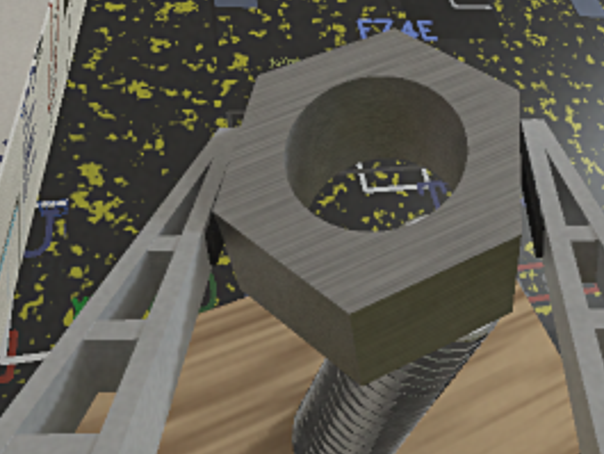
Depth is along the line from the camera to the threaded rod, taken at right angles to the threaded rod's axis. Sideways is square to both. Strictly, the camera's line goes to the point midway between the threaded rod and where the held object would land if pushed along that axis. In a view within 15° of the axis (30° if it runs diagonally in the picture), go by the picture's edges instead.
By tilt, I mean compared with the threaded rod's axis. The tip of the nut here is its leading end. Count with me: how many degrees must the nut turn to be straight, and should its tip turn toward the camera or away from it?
11 degrees, toward the camera.
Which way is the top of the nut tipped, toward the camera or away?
toward
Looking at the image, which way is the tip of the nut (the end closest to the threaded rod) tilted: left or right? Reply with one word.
right
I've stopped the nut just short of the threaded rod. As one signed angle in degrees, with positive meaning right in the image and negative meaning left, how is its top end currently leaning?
-16°
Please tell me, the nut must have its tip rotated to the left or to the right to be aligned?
To the left.
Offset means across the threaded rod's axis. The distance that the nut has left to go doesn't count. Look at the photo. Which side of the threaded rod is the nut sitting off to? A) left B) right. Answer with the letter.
A
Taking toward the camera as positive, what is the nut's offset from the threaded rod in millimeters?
13.3 mm
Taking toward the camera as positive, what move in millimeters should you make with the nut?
-13.3 mm
